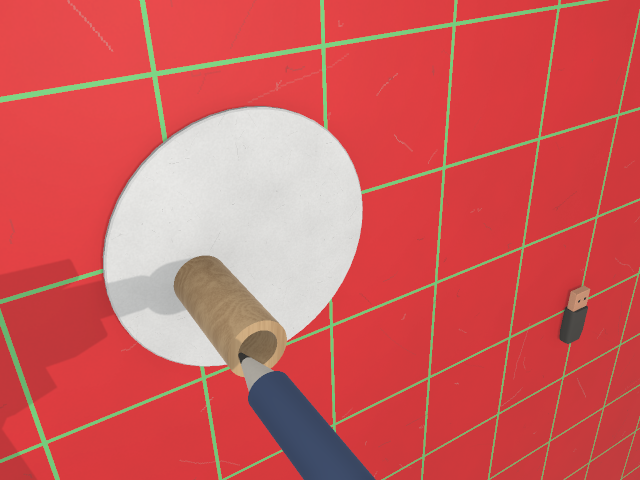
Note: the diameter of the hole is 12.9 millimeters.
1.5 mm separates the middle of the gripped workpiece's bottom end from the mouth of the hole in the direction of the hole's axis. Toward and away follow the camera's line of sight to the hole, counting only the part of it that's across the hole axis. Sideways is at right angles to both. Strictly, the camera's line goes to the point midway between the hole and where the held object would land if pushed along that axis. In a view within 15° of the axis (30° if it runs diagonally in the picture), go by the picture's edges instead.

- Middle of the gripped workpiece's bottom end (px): (240, 354)
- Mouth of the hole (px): (258, 349)
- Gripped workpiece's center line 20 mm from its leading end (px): (272, 395)
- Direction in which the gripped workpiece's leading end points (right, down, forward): [-0.52, -0.40, 0.76]
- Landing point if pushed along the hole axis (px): (238, 351)
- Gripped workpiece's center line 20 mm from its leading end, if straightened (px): (272, 395)

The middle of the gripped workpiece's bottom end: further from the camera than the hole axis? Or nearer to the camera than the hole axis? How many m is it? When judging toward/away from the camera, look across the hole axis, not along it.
0.004 m nearer

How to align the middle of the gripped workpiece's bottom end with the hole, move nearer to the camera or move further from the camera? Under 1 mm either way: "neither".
Further

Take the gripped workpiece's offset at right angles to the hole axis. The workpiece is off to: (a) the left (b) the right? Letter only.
a
